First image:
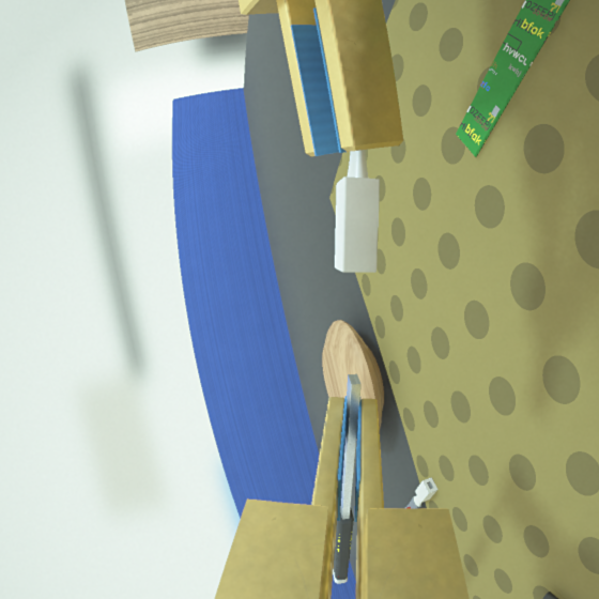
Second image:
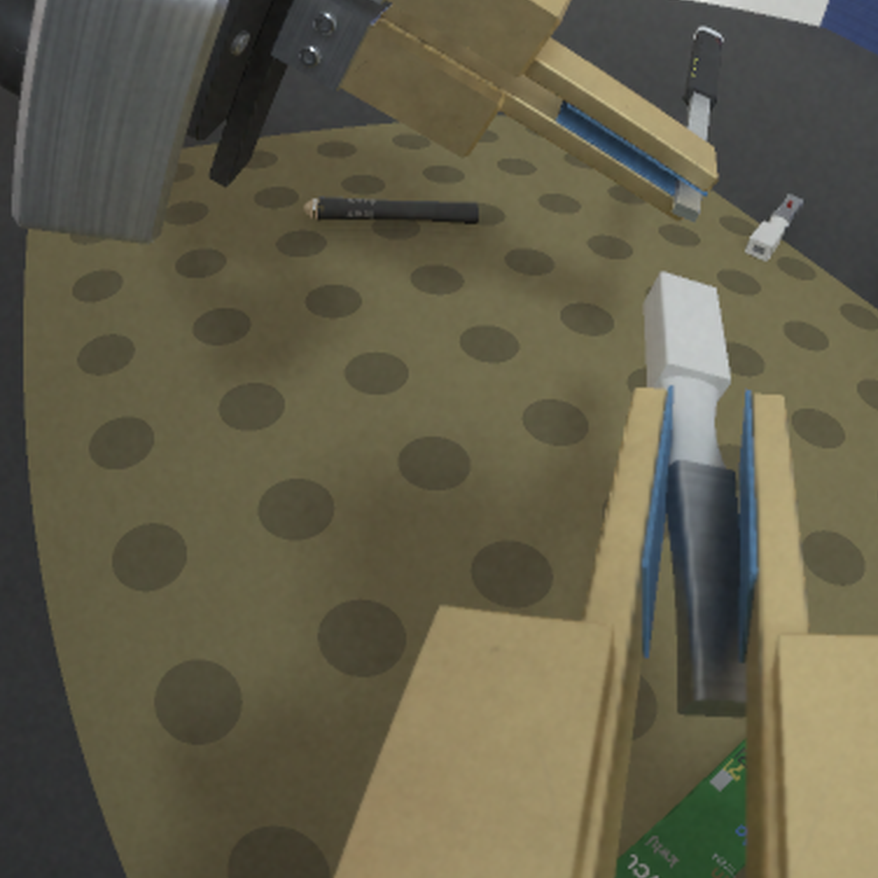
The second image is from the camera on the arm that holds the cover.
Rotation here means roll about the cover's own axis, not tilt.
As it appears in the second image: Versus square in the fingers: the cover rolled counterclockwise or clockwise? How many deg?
clockwise, 24 degrees
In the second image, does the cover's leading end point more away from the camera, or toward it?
away
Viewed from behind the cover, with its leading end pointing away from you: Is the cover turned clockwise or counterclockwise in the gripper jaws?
clockwise
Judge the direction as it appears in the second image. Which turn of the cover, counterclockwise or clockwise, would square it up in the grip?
counterclockwise
